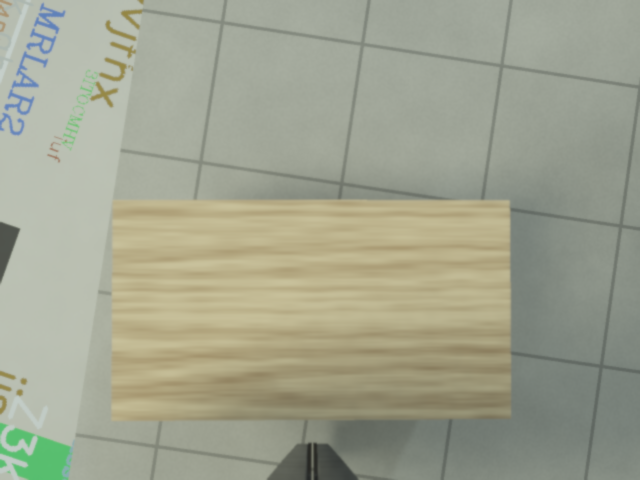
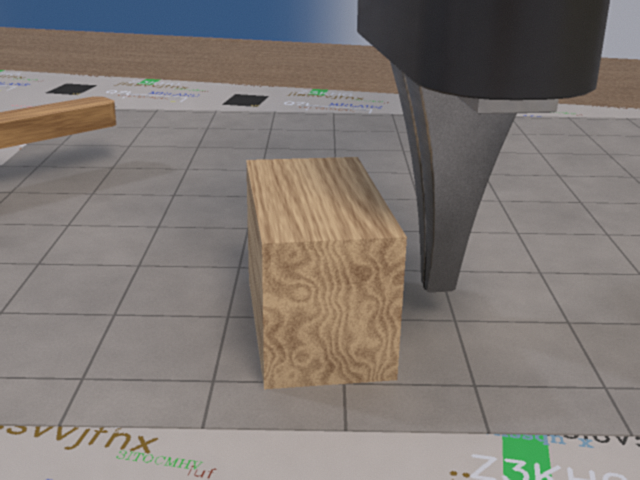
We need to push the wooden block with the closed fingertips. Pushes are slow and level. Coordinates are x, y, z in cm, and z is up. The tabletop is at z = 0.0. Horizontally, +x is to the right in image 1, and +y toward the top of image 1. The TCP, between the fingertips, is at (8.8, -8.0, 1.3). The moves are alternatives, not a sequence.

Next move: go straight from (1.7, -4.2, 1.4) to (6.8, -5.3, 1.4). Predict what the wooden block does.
It slides, and turns counterclockwise by about 20° (seen from above).

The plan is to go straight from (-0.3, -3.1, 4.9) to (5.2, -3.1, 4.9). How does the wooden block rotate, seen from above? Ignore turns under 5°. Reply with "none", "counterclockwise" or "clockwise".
none

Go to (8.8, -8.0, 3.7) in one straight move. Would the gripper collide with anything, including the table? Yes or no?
No
